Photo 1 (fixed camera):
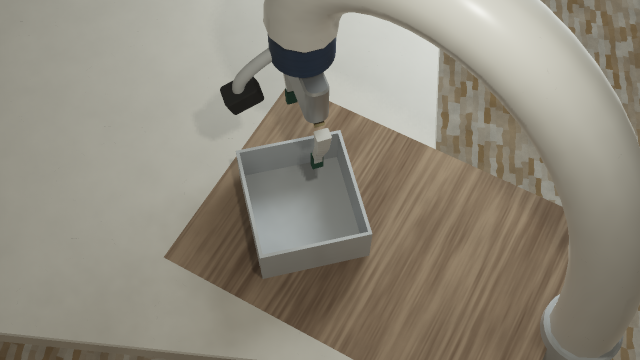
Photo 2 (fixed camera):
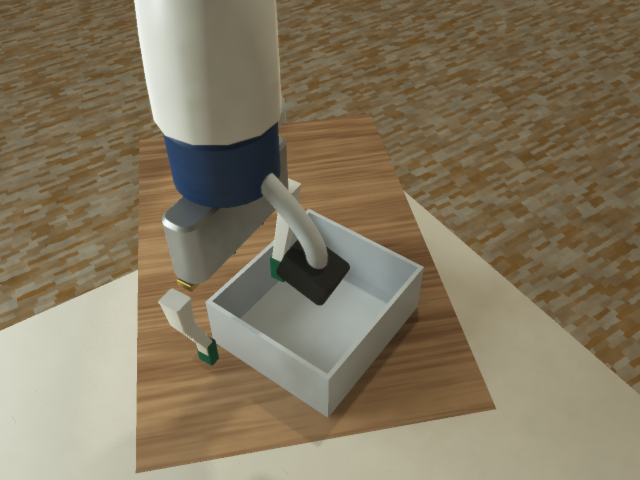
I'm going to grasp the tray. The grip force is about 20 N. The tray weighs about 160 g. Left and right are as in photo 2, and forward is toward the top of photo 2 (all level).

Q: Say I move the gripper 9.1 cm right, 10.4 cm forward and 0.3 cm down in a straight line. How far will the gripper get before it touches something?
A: All the way
